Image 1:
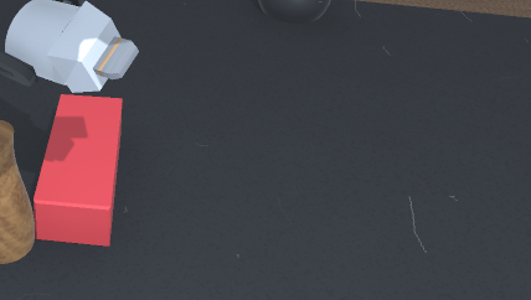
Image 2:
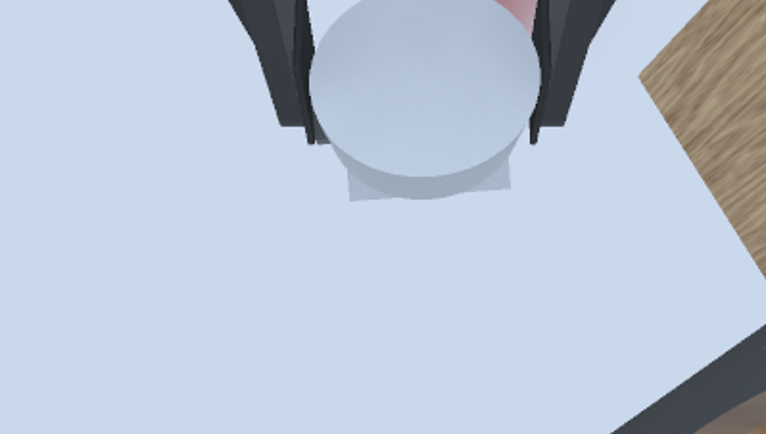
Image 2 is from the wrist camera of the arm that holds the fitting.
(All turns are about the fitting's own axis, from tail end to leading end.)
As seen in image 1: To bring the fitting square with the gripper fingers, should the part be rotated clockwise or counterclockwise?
counterclockwise

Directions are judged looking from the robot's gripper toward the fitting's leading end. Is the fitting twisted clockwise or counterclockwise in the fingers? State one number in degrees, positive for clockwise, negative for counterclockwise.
-4

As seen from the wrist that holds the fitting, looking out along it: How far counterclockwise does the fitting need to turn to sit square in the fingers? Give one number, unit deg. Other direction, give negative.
-4
